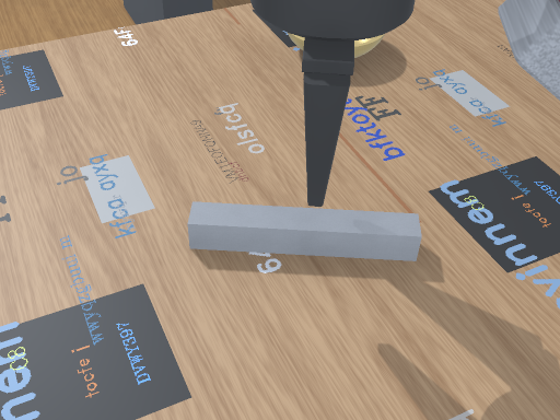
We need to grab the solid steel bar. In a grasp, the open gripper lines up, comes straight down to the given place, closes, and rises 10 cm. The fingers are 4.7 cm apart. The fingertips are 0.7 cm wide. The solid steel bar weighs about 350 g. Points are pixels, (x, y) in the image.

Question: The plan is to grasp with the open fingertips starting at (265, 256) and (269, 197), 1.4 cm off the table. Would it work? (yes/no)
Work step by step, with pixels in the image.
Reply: Way in: clear.
The fingers overlap it by 0.5 cm from their tips.
Width at the pads: 1.7 cm
Once gripped, the pads press on it head-on.
Weight: about 350 g
Center of mass: (303, 231), 2.0 cm horizontally from the middle of where it's gripped
The pads can hold that.
Answer: yes
